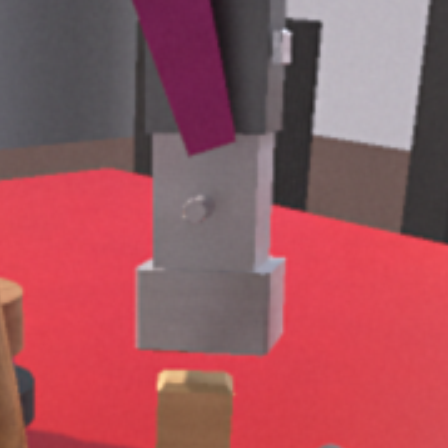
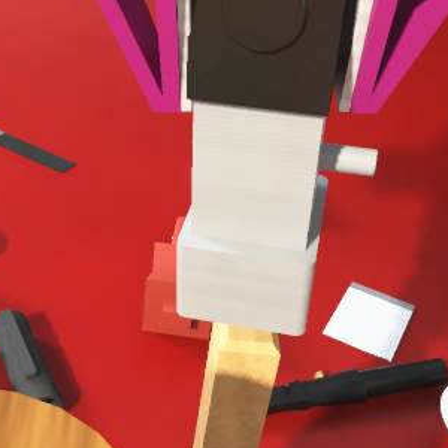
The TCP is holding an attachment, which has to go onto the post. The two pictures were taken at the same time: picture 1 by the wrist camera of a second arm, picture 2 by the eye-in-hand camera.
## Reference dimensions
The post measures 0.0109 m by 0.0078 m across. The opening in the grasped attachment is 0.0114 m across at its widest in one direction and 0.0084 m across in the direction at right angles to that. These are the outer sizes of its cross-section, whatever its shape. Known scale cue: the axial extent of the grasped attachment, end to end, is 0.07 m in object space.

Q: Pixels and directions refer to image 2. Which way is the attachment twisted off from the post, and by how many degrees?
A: Clockwise, 12°
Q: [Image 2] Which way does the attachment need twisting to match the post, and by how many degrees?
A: Counterclockwise, 12°
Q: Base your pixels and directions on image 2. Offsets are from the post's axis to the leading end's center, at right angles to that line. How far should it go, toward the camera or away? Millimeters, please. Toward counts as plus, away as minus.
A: +2 mm
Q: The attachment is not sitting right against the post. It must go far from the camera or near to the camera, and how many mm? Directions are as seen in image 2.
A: Near to the camera, by 2 mm.
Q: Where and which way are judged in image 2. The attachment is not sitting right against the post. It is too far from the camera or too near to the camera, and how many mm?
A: Too far from the camera, by 2 mm.
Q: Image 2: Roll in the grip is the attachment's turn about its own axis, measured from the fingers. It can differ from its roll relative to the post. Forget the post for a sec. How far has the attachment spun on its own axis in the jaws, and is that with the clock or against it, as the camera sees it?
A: 12 degrees with the clock
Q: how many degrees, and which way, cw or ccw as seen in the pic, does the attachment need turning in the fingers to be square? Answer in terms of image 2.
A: 12° ccw
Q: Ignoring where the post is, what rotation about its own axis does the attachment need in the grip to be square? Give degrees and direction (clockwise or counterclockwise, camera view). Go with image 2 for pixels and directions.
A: 12° counterclockwise
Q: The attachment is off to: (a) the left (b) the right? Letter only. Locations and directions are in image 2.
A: a
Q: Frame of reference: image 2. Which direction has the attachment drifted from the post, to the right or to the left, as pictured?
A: It has drifted to the left.
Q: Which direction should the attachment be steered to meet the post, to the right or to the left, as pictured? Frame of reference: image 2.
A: It should be steered to the right.
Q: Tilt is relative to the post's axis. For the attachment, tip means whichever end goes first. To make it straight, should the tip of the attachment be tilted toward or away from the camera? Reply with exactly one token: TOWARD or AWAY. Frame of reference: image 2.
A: TOWARD
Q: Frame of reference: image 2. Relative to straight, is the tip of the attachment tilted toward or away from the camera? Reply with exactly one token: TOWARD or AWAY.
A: AWAY
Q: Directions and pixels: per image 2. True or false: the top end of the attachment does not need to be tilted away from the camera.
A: False
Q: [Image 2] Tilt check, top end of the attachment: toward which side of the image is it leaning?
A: Left
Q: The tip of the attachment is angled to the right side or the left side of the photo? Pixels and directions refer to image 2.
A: It is angled to the right side.
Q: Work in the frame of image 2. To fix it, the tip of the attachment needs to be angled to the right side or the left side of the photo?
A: It needs to be angled to the left side.
